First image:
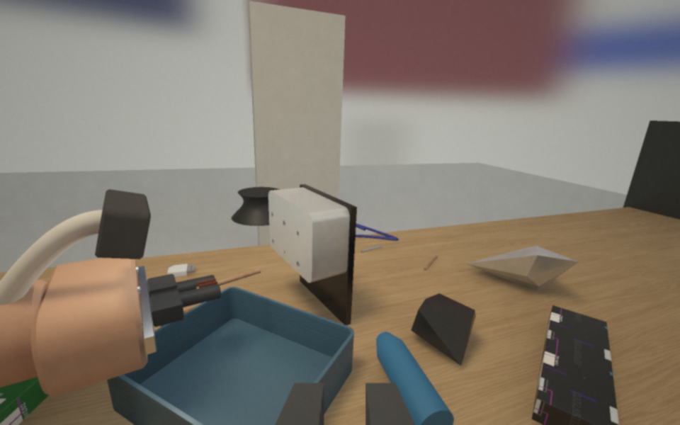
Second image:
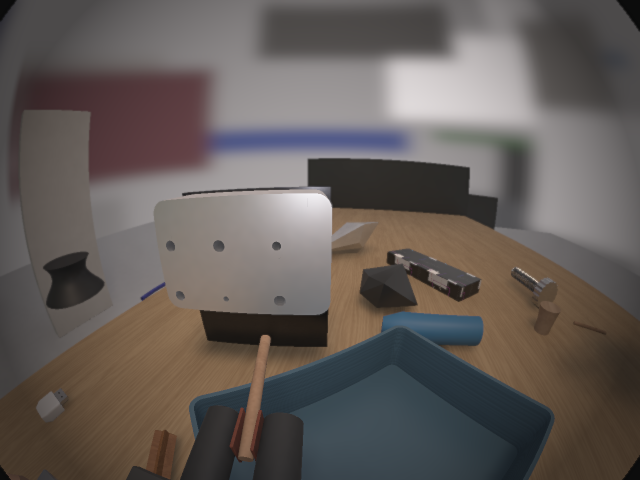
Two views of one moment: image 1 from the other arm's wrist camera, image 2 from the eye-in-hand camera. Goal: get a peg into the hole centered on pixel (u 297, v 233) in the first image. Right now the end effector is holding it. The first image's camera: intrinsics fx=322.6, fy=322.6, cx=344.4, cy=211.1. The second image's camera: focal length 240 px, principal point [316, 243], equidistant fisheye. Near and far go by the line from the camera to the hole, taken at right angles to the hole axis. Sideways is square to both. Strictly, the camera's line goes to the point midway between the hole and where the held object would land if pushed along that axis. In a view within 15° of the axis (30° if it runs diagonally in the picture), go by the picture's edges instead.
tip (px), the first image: [259, 270]
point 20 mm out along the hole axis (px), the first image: [277, 237]
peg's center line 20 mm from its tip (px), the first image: [237, 277]
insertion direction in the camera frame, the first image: [0.83, -0.13, 0.54]
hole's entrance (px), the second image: [276, 246]
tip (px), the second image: [265, 338]
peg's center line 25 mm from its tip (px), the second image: [257, 385]
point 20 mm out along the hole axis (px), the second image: [269, 259]
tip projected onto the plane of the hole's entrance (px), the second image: [277, 297]
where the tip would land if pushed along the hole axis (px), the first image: [297, 261]
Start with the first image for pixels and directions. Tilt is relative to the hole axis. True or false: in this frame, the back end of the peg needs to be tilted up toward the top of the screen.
True
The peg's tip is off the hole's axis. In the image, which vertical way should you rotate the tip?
Down
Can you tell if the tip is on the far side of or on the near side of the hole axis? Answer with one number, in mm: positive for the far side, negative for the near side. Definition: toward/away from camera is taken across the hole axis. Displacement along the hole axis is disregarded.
13.7
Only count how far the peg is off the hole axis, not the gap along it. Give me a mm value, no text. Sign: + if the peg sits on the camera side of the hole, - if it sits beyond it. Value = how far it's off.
-13.7
